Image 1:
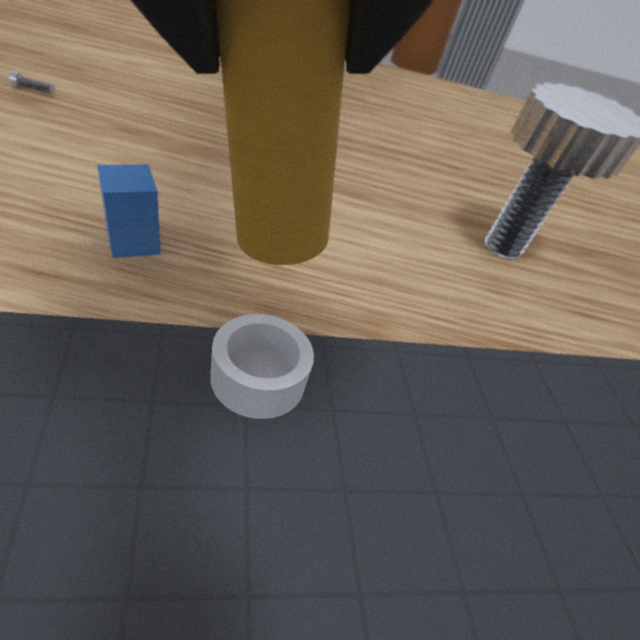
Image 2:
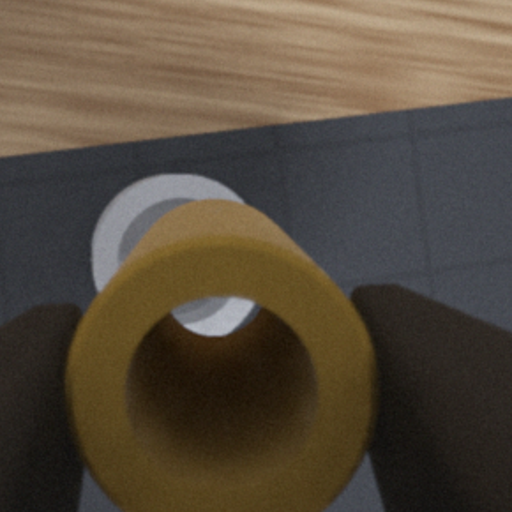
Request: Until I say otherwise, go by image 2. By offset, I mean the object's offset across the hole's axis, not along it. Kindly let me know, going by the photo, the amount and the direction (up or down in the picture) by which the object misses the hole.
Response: Up, 1 mm
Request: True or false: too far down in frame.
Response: False
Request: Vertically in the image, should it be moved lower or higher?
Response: Lower
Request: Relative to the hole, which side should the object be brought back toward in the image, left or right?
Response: Right
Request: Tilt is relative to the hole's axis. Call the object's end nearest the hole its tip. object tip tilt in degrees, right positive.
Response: 9
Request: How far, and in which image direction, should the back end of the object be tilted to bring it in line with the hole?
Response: 9° to the right
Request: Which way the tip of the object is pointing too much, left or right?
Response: It points too much to the right.
